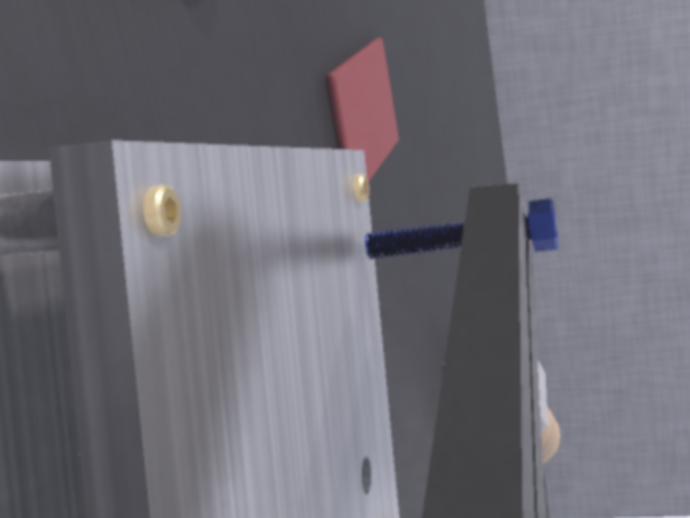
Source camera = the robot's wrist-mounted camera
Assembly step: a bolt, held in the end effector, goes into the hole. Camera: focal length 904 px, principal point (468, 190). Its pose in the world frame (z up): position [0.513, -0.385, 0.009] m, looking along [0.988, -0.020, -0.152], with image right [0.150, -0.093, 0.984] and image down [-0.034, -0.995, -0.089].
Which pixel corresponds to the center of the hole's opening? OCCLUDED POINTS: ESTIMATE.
(366, 475)
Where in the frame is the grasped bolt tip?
(368, 246)
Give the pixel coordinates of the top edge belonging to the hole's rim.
(365, 456)
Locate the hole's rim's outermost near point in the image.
(361, 478)
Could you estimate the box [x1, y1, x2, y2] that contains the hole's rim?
[361, 456, 371, 494]
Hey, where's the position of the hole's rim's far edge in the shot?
(371, 472)
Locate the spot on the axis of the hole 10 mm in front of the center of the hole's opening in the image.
(439, 472)
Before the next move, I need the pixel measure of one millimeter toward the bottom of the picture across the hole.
7.7
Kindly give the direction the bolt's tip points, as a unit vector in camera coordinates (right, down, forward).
[-0.98, 0.12, 0.13]
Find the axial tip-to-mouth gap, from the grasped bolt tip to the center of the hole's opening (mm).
1.2 mm
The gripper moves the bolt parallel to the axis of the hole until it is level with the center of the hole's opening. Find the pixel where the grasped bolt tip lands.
(359, 246)
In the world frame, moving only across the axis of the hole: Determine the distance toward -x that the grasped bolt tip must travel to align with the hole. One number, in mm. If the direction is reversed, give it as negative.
7.3
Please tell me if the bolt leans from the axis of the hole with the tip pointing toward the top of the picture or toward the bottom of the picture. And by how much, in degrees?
down, 2.2°
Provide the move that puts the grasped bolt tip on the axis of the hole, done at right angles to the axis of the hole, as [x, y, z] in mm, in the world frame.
[-7.3, -30.1, 0.0]
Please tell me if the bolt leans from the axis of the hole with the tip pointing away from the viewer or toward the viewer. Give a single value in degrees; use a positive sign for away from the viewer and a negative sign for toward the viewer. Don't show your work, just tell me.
-0.8
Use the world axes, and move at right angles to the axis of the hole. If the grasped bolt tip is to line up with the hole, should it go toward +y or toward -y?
-y
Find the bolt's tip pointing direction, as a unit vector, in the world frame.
[-0.02, -0.03, -1.00]
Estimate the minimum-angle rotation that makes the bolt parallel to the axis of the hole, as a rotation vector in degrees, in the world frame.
[2, -1, 0]
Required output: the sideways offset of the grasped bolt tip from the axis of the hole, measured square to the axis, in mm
31.0 mm
